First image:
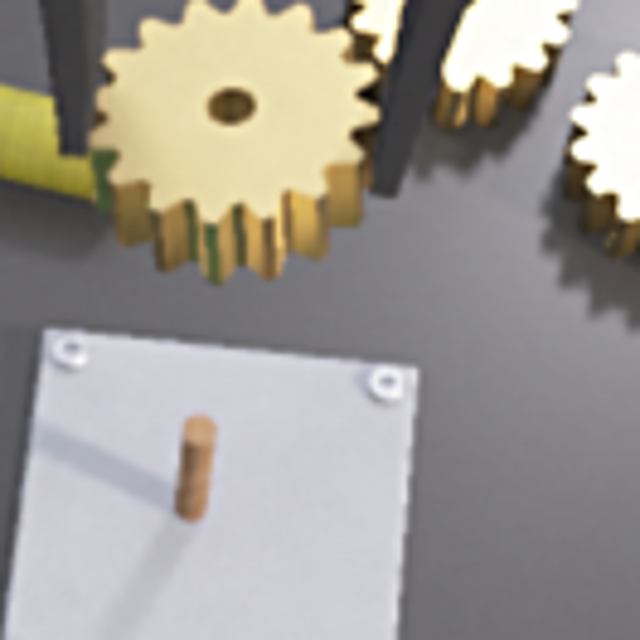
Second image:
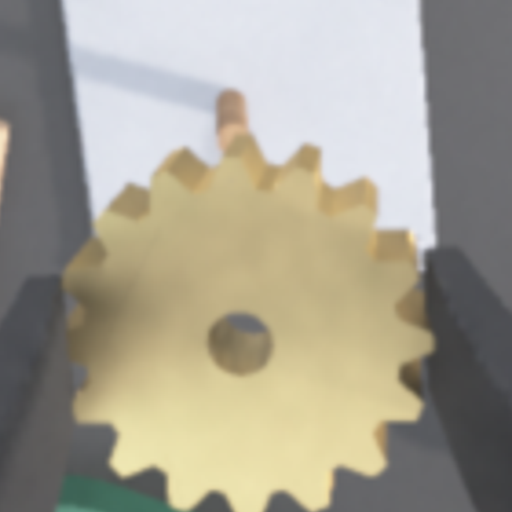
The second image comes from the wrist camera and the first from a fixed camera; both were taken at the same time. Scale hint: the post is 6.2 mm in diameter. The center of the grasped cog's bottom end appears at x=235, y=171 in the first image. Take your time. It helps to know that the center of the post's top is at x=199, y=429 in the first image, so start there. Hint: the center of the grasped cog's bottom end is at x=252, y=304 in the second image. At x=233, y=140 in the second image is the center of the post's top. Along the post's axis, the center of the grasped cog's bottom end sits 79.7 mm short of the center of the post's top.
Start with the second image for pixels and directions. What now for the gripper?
Tilt the grasped cog's rear end 7 degrees right and 5 degrees to the far side, pivoting on its leading end. Shift the grasped cog 0.9 mm left. Then guide it straight on.
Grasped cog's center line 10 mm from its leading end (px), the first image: x=232, y=128
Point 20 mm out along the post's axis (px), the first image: x=206, y=370
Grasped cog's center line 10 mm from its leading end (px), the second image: x=244, y=330
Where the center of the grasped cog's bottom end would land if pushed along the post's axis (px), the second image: x=238, y=140
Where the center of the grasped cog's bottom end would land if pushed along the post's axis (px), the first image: x=204, y=430

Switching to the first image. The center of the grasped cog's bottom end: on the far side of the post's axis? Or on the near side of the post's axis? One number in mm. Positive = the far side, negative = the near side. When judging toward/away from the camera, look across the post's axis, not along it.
-0.1
